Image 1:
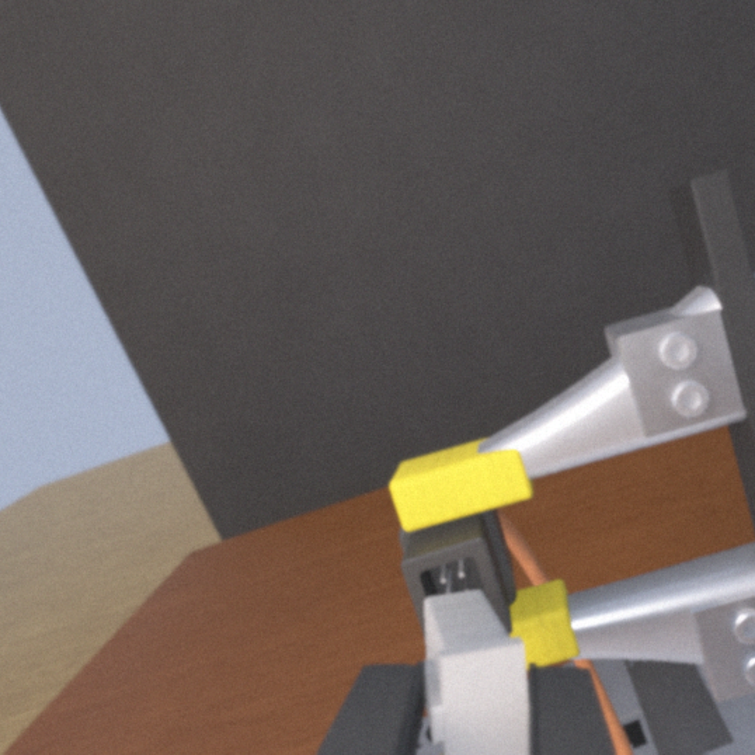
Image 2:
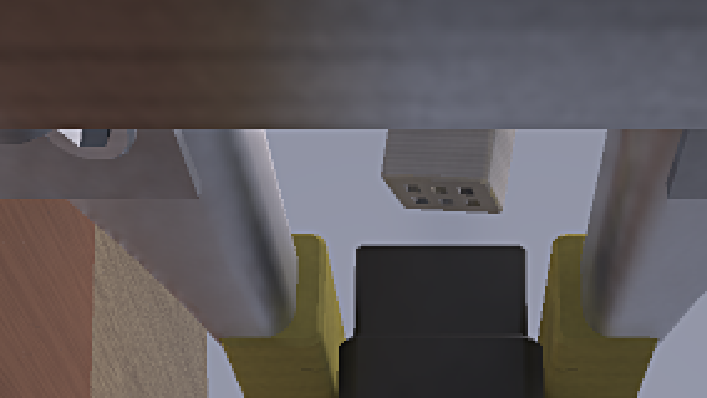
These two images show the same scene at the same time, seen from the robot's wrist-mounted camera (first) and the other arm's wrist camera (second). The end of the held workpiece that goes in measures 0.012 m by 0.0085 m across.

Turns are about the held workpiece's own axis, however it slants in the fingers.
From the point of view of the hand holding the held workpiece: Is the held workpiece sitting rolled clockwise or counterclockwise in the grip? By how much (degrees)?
5° counterclockwise
